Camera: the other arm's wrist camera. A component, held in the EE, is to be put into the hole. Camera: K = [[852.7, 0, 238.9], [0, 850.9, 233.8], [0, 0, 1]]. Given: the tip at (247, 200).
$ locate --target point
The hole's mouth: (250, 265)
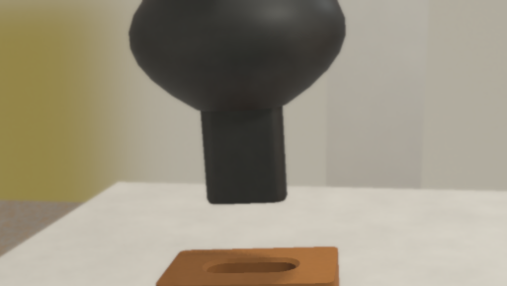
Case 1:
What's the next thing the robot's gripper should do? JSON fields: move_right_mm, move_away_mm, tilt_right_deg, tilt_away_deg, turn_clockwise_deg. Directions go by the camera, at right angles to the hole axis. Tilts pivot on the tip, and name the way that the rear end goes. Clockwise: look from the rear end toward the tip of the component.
{"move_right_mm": -0.1, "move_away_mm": 0.3, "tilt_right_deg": 0, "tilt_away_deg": 0, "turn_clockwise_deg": 0}
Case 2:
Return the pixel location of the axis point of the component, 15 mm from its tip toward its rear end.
(240, 98)
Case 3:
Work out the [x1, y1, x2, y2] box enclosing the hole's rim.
[206, 258, 295, 272]
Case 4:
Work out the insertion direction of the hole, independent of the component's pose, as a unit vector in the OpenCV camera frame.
[0.07, 0.97, 0.25]
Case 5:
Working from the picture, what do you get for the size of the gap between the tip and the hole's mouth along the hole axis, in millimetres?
10.1
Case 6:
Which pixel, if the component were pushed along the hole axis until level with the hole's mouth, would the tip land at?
(251, 265)
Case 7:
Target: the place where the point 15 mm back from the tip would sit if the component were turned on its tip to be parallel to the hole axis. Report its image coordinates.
(240, 98)
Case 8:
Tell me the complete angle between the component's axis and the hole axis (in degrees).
0
